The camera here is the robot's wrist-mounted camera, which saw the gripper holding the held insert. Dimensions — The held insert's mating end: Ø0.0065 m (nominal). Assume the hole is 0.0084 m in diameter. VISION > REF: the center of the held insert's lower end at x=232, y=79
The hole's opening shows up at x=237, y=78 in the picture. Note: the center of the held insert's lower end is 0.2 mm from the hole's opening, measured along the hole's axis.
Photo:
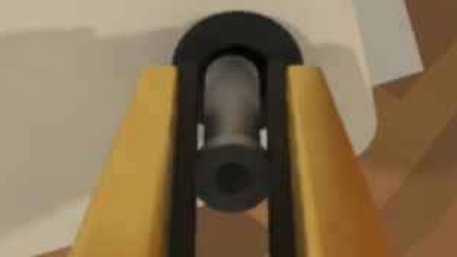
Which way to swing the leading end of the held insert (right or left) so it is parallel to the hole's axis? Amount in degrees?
0°
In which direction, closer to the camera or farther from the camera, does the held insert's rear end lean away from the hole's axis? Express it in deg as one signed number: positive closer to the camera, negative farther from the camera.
0
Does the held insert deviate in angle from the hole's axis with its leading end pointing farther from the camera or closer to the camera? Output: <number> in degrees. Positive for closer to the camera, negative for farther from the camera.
0
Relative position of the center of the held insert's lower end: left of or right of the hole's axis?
left
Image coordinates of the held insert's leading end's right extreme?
x=258, y=78
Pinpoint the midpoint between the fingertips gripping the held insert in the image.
x=232, y=111
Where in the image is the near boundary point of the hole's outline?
x=237, y=47
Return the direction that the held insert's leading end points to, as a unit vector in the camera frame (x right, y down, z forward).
[0.00, -0.48, 0.88]
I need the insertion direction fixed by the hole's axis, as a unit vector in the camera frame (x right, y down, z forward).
[0.00, -0.48, 0.88]
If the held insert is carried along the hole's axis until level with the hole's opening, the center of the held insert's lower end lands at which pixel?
x=232, y=78
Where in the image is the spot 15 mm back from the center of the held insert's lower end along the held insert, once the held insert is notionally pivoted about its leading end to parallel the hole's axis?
x=231, y=140
